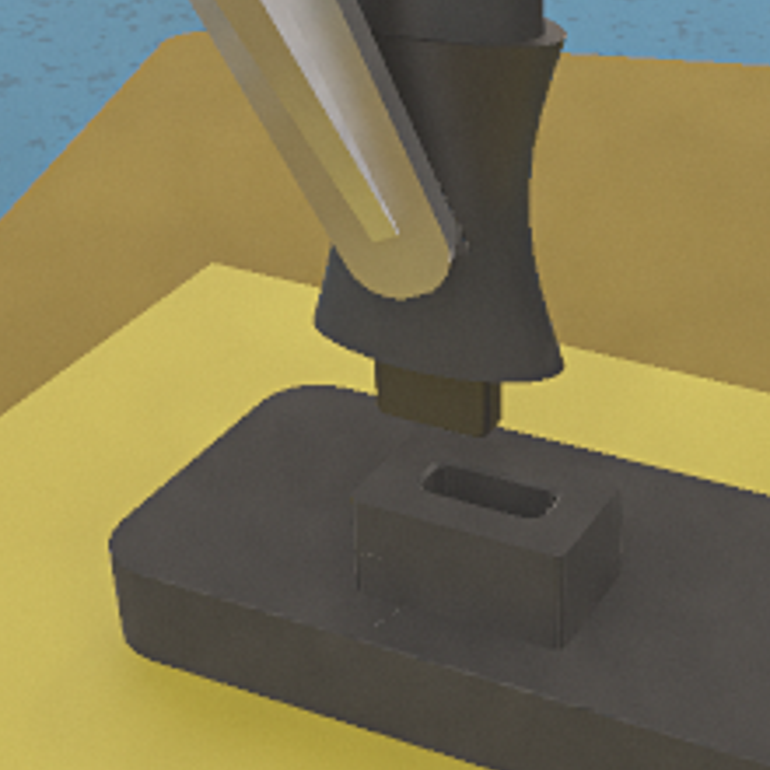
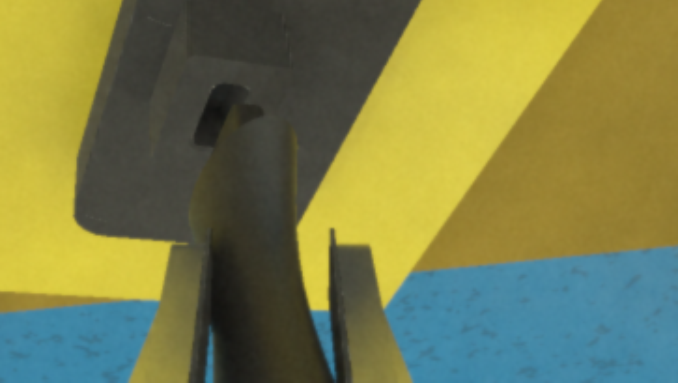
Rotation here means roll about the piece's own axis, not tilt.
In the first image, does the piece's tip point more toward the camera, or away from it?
away

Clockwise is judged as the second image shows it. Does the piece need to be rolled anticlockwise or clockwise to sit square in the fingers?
anticlockwise

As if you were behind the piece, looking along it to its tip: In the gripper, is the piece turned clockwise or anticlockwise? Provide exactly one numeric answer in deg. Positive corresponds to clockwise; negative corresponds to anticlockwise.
+18

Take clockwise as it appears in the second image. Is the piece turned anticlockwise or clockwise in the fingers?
clockwise
